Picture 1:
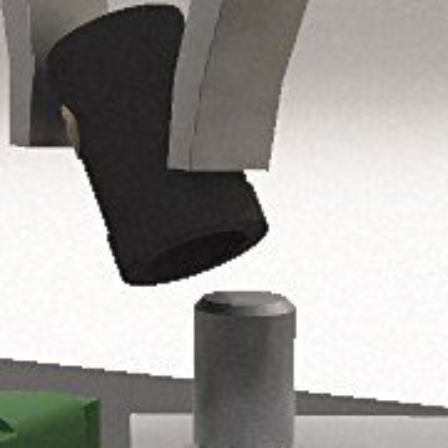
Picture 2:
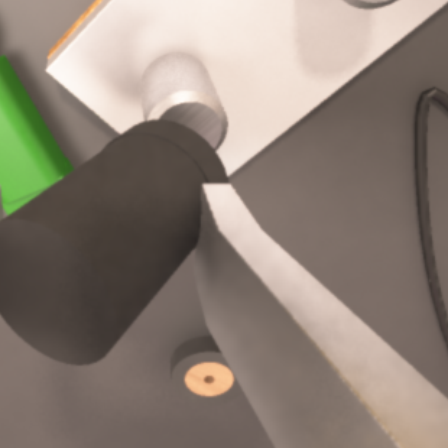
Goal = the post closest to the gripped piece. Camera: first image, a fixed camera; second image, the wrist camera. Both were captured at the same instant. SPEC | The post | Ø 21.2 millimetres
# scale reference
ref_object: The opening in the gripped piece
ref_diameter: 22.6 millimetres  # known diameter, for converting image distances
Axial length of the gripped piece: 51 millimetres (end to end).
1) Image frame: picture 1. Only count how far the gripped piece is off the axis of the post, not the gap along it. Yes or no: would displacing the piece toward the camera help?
No
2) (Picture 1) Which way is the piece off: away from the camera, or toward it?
toward
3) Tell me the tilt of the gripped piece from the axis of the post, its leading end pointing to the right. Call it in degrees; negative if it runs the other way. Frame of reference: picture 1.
20.2
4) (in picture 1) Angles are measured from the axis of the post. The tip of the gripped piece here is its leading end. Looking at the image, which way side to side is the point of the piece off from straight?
Right
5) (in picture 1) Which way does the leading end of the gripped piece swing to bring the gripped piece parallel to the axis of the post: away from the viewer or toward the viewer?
Away
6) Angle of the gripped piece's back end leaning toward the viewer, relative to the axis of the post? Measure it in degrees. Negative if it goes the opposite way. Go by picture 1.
-25.8
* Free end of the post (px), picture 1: (244, 297)
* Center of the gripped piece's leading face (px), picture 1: (195, 254)
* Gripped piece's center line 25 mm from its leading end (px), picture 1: (154, 146)
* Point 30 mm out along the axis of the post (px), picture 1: (244, 152)
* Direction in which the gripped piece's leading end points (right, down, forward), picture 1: [0.31, 0.88, -0.37]
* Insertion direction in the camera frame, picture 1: [0.01, 1.00, 0.08]
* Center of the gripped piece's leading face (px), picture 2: (167, 180)
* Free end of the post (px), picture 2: (187, 132)
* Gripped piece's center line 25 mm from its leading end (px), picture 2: (116, 228)
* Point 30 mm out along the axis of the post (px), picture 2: (206, 199)
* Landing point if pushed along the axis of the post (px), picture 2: (164, 162)
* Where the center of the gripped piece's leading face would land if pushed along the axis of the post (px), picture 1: (195, 298)
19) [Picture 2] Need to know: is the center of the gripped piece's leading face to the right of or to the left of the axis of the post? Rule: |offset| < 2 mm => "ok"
Left
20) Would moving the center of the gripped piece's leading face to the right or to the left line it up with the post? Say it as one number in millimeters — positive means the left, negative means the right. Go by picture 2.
-7.5
